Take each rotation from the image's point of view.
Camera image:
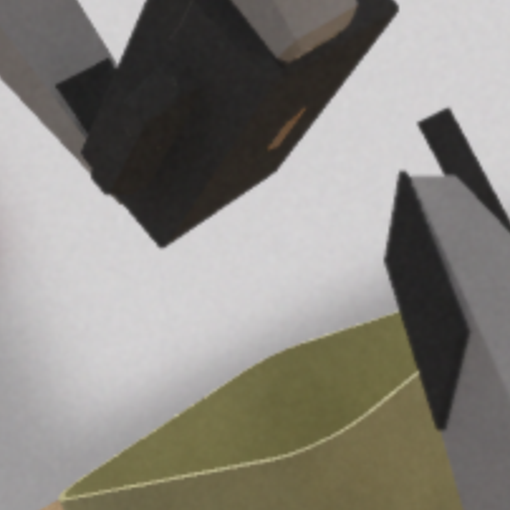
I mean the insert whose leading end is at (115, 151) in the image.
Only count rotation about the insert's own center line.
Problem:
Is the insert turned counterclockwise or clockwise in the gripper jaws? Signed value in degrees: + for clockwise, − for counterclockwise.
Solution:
-11
